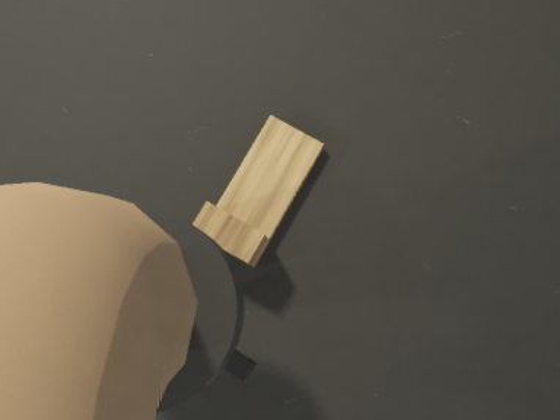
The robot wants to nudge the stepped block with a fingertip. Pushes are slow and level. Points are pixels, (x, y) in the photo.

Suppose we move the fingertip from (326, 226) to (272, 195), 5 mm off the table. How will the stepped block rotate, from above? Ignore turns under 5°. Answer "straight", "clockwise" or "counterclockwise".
counterclockwise
